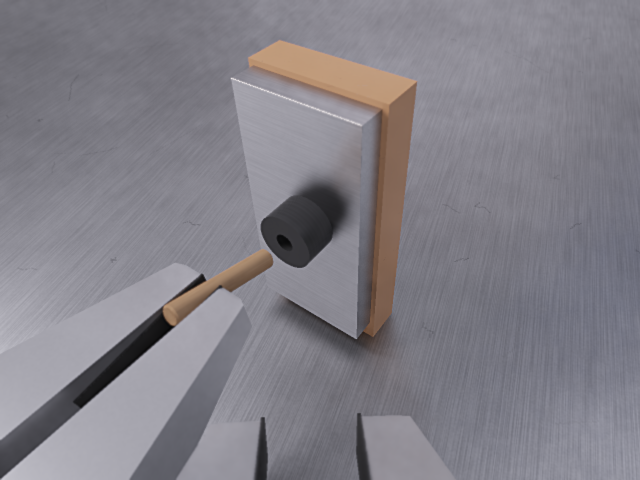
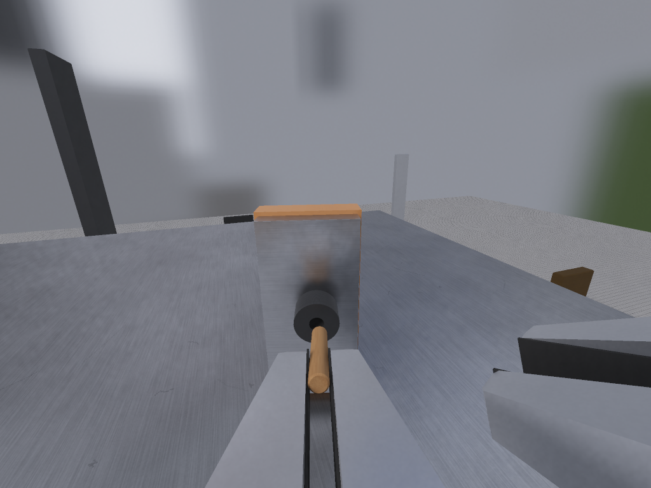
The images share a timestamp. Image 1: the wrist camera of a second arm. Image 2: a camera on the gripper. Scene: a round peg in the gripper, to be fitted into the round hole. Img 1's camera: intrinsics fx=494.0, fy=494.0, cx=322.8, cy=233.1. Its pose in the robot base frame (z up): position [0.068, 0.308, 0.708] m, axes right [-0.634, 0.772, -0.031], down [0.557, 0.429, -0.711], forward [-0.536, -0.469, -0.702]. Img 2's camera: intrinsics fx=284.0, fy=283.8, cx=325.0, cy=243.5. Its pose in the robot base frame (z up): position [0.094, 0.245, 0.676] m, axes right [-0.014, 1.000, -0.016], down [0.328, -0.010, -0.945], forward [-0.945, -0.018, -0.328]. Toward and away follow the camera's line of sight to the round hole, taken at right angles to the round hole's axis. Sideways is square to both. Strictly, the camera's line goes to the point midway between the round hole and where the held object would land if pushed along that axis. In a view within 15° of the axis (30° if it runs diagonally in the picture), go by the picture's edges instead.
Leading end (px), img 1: (266, 257)
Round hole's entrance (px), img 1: (284, 242)
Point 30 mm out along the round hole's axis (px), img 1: (201, 319)
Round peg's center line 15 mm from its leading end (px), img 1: (222, 284)
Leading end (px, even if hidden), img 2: (319, 333)
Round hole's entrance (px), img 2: (316, 324)
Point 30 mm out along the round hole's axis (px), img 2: (317, 391)
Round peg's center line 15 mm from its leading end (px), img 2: (319, 354)
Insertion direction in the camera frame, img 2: [-0.04, -0.33, 0.94]
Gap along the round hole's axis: 0.78 cm
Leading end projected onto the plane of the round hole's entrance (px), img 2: (319, 319)
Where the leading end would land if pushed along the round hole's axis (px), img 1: (286, 239)
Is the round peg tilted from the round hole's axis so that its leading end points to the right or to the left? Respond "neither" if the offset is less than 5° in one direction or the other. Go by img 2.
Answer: neither
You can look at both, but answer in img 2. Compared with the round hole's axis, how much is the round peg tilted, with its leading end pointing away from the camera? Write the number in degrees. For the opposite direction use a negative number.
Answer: 14.4
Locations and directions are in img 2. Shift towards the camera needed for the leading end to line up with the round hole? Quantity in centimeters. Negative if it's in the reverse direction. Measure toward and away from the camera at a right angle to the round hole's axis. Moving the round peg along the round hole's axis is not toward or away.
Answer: -0.18
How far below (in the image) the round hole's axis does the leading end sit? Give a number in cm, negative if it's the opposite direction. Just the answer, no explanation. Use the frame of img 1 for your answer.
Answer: -0.03
